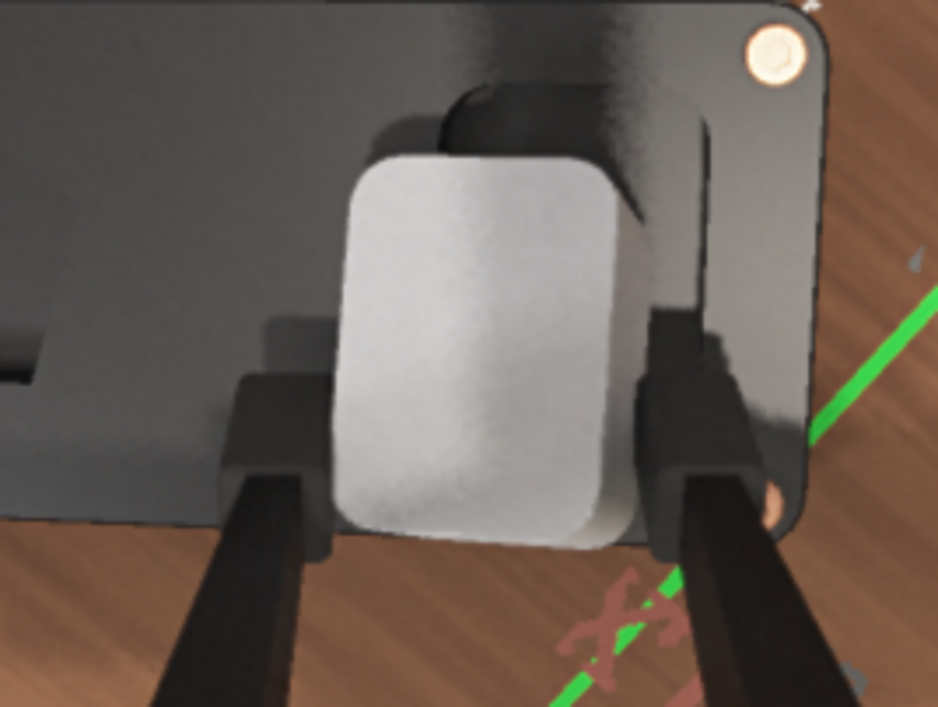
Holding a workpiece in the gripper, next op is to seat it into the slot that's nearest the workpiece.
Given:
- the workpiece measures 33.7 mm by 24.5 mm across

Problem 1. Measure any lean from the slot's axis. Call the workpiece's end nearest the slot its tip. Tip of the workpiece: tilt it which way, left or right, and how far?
7° to the left
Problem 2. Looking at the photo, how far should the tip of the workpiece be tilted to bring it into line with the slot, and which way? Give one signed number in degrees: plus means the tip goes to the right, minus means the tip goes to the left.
-7°
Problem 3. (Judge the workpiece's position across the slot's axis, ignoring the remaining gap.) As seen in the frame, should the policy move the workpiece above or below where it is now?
Above
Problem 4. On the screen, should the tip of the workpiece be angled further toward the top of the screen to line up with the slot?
Yes
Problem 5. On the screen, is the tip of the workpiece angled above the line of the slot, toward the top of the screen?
No
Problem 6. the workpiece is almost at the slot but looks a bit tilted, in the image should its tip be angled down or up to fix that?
its tip should be angled up.
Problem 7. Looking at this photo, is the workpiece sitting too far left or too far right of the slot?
It's sitting too far left.
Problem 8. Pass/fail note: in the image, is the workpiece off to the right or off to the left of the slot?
Off to the left
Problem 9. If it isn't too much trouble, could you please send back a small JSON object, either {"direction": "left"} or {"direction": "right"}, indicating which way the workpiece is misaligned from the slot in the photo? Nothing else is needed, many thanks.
{"direction": "left"}
